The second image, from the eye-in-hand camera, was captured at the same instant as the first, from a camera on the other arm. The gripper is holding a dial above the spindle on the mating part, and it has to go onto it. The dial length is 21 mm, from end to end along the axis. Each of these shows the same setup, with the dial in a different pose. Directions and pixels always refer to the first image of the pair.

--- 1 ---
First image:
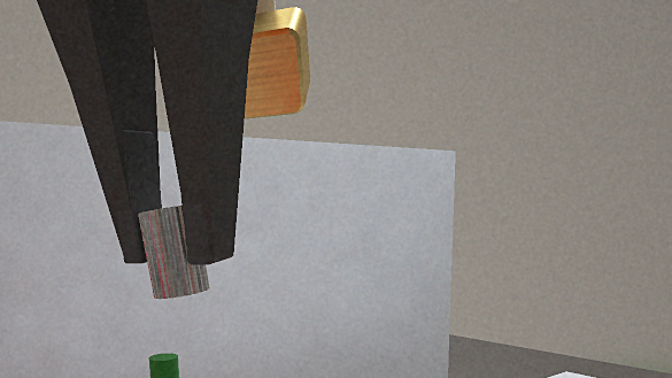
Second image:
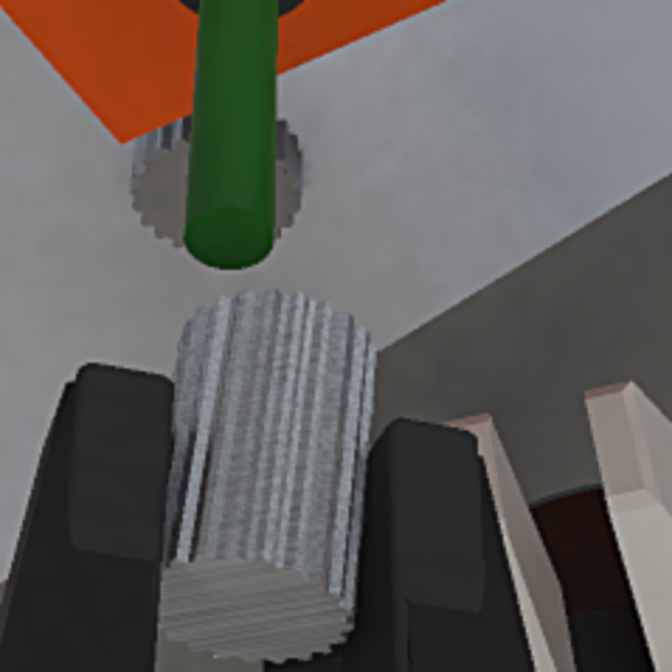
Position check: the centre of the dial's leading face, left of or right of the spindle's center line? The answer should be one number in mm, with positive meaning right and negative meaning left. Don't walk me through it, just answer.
5.7
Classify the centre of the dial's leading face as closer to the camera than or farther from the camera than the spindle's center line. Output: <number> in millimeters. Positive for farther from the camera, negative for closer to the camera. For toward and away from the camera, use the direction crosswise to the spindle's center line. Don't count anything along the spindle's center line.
2.6
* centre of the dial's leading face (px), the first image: [182, 292]
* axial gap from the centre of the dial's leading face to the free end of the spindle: 15.6 mm

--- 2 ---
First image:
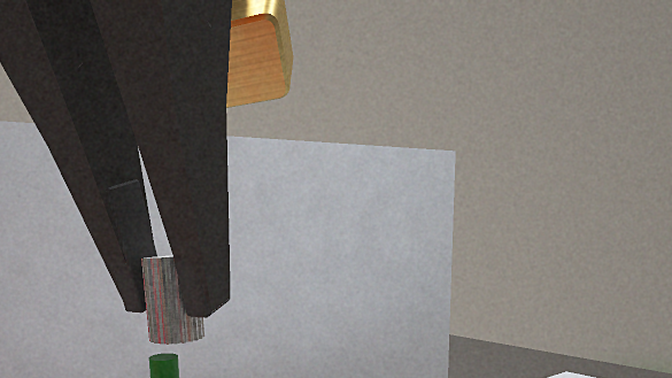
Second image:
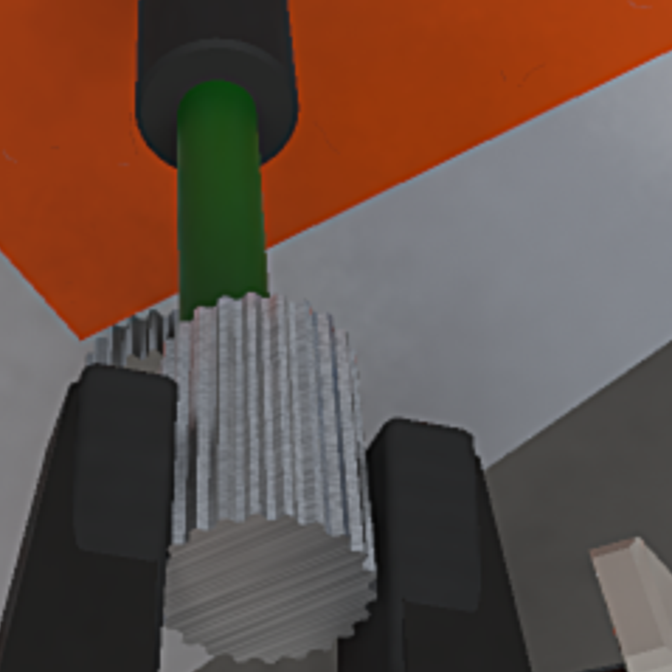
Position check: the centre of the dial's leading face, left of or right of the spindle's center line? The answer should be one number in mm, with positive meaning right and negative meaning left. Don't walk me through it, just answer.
3.8
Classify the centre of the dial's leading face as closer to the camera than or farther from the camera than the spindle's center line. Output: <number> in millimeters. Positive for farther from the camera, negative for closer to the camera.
2.8
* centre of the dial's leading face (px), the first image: [177, 337]
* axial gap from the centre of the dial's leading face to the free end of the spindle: 4.0 mm

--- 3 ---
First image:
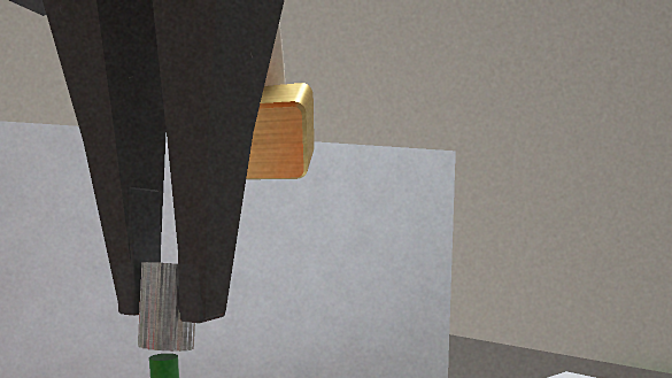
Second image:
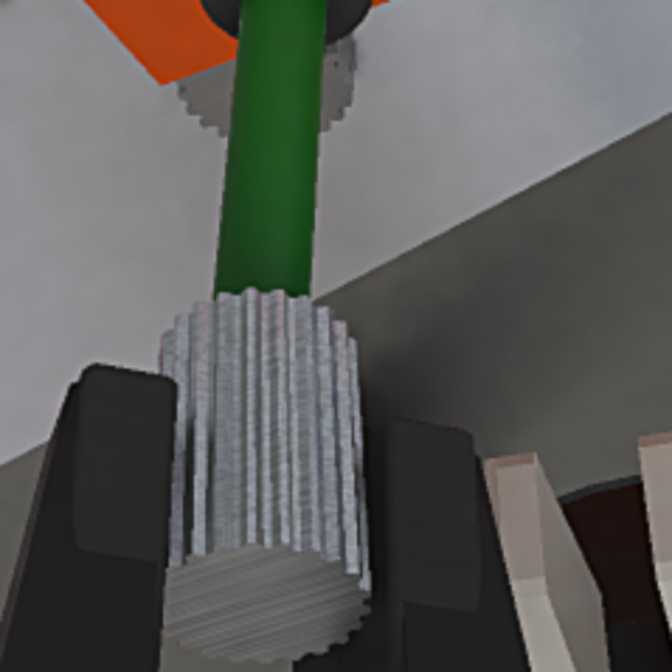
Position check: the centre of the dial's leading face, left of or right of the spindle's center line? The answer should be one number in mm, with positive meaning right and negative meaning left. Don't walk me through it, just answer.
0.8
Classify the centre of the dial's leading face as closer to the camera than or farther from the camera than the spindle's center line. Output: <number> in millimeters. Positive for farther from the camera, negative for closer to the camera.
1.4
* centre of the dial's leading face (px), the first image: [166, 347]
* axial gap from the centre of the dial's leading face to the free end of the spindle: 2.2 mm

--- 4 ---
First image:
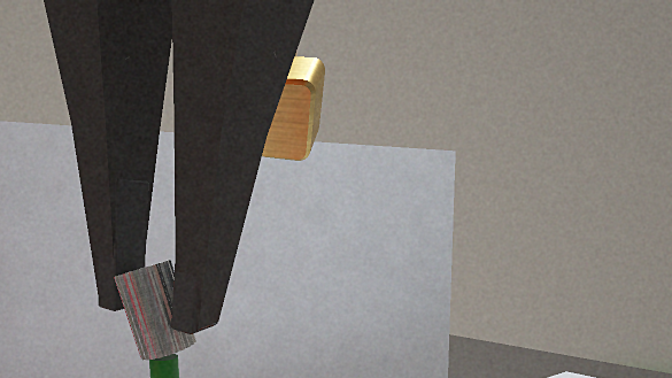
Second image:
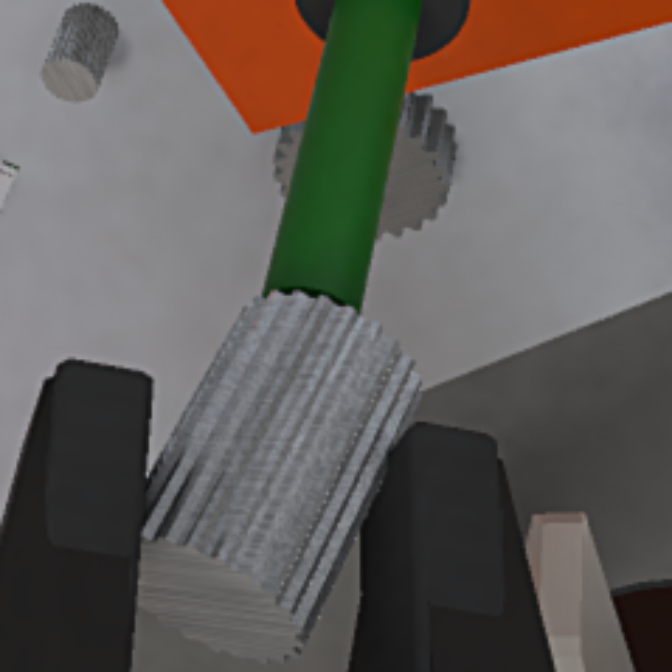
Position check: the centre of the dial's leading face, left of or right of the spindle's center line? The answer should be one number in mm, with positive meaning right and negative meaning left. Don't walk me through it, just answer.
1.4
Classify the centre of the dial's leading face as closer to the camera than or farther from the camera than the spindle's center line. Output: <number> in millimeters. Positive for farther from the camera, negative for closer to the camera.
-1.8
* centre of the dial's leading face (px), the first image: [168, 349]
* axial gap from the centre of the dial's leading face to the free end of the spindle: 2.3 mm
